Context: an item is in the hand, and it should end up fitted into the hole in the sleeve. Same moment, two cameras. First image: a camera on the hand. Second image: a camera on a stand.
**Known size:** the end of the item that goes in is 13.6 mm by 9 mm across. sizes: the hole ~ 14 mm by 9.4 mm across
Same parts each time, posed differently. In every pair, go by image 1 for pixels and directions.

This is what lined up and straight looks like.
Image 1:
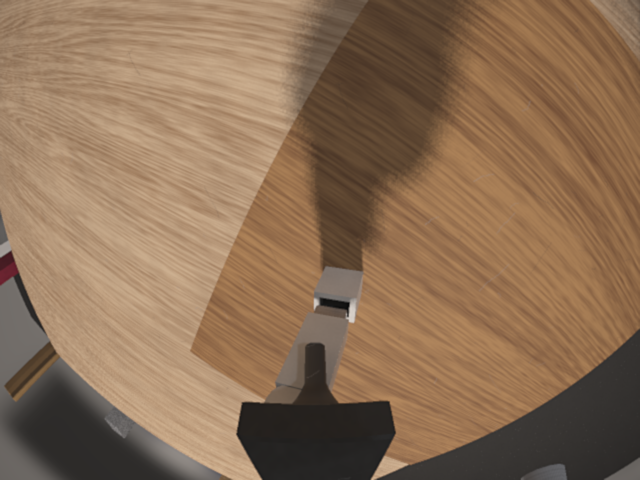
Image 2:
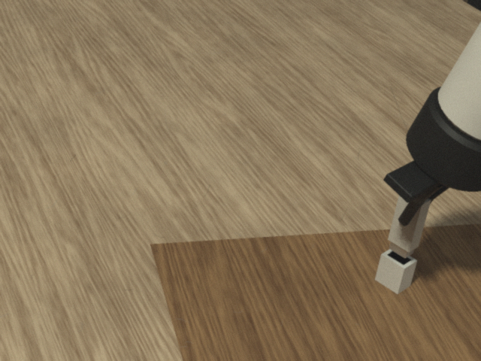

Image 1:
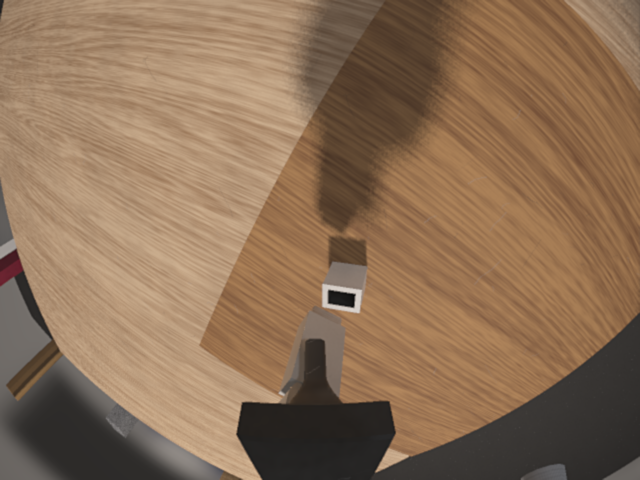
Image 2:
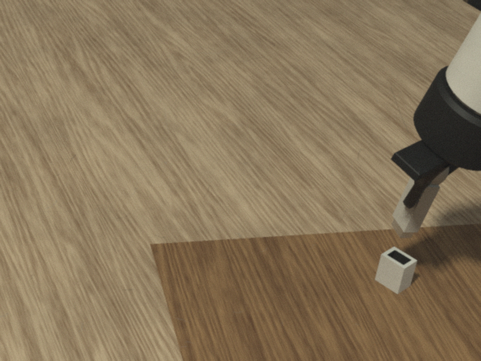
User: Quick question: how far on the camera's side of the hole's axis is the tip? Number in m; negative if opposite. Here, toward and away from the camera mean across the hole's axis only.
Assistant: 0.001
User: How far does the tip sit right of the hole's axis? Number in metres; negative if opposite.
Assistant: -0.005
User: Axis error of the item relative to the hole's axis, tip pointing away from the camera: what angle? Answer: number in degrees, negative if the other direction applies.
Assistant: 7
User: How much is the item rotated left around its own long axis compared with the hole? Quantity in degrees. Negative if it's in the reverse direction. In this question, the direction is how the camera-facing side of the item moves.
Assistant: -26
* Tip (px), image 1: (323, 318)
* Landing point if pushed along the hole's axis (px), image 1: (332, 294)

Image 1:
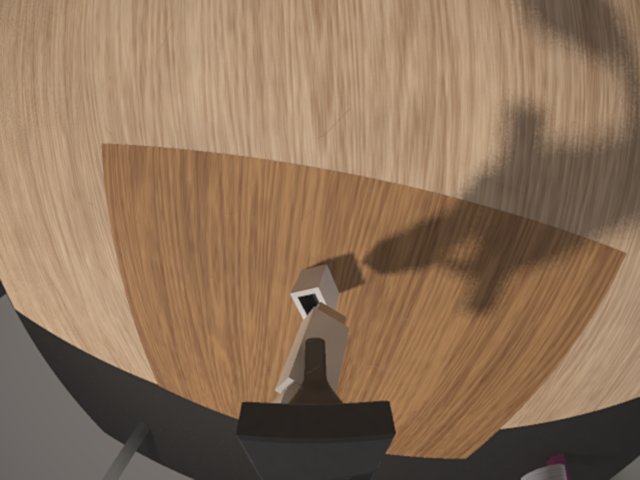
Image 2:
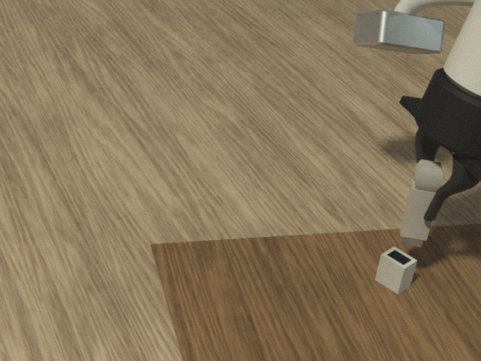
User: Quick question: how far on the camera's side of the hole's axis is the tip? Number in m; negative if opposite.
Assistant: 0.005
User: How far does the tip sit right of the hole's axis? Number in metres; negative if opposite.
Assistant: 0.008
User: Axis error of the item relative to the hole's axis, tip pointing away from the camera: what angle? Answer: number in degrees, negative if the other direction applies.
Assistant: 0
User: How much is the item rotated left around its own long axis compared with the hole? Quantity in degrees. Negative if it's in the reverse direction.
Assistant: 37
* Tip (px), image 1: (328, 315)
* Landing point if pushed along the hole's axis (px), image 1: (331, 303)

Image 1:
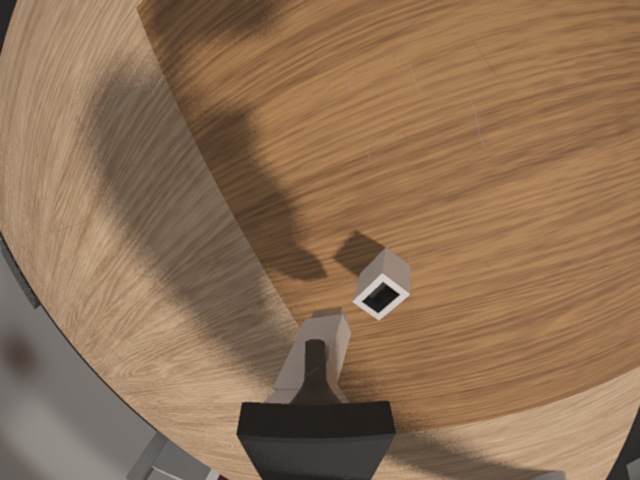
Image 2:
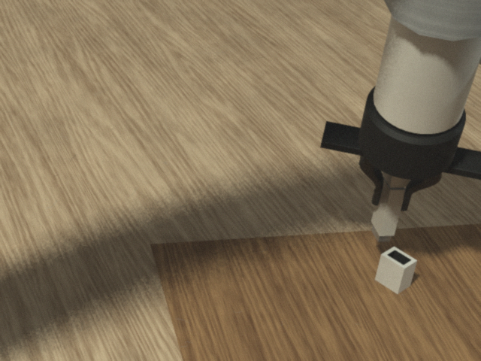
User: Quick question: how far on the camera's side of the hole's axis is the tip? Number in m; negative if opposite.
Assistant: -0.016
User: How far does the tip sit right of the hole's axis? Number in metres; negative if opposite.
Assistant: -0.018
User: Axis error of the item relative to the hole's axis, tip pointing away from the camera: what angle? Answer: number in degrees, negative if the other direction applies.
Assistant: 0
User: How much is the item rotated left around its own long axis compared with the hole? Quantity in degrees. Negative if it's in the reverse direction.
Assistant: -33
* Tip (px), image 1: (331, 316)
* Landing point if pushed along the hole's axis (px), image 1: (331, 315)
